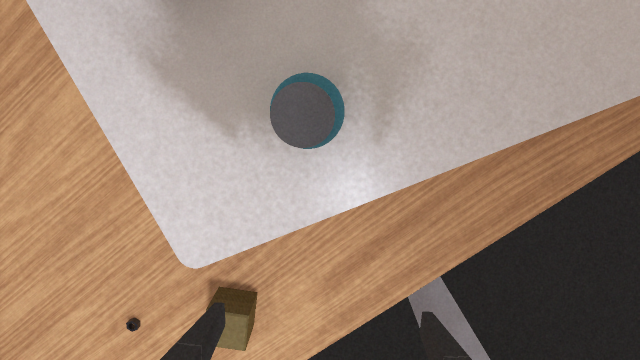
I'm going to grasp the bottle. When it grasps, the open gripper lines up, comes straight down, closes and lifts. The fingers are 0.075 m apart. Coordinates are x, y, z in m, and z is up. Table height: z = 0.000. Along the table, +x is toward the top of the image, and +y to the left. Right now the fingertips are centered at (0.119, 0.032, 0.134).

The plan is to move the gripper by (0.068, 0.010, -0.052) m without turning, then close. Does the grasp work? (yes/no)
yes

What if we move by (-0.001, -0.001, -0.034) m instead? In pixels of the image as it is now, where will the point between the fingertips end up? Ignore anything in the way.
(325, 273)

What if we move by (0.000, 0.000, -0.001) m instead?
(322, 315)

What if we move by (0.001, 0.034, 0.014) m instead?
(223, 340)

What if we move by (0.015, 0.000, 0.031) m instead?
(319, 345)
